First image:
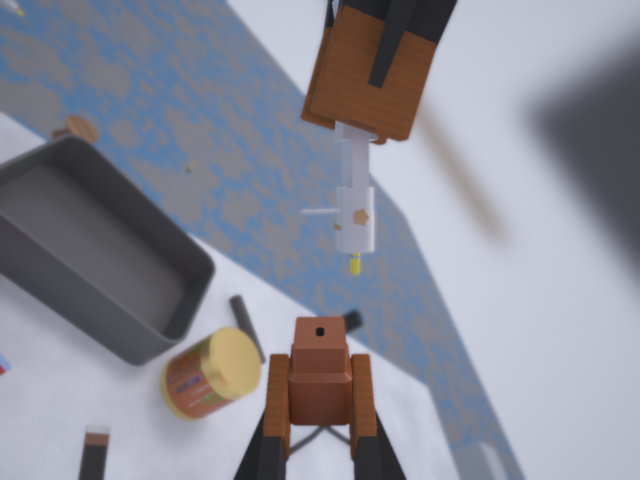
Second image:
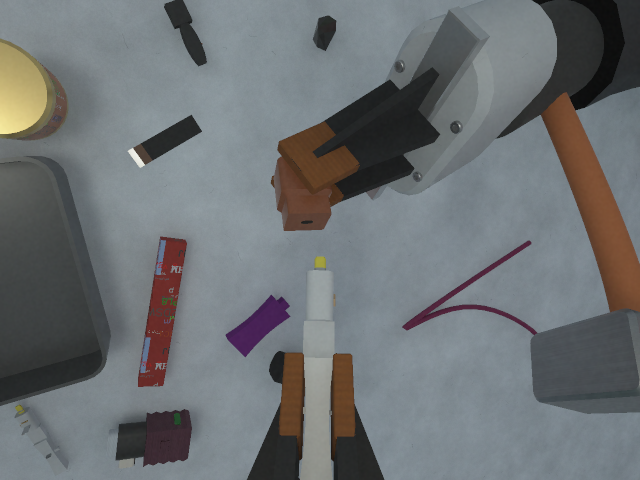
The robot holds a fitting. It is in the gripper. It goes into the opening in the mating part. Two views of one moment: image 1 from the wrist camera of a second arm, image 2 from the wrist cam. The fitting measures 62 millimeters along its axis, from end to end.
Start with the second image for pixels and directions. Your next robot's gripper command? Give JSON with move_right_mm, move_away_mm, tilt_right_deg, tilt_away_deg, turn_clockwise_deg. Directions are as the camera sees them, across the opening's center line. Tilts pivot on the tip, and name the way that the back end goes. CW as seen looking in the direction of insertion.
{"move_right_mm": -2.7, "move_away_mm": 8.1, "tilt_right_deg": 9, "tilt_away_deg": 2, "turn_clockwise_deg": 12}
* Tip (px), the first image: (354,273)
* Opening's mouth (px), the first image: (320,331)
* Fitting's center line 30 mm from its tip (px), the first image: (355,146)
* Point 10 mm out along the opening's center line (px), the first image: (320,297)
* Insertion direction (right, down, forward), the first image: [0.00, 0.94, 0.33]
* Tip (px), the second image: (320,257)
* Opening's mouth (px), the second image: (307,222)
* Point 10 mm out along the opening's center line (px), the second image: (310,248)
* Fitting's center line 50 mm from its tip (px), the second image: (317,433)
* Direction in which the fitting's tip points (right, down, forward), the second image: [0.02, -0.91, 0.42]
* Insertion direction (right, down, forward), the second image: [-0.14, -0.91, 0.39]
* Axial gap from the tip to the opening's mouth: 17 mm
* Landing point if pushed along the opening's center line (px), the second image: (313,210)
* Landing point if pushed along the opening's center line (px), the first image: (353,332)
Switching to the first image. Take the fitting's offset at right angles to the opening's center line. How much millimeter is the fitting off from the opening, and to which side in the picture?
9 mm to the right
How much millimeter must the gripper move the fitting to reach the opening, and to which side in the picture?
9 mm to the left
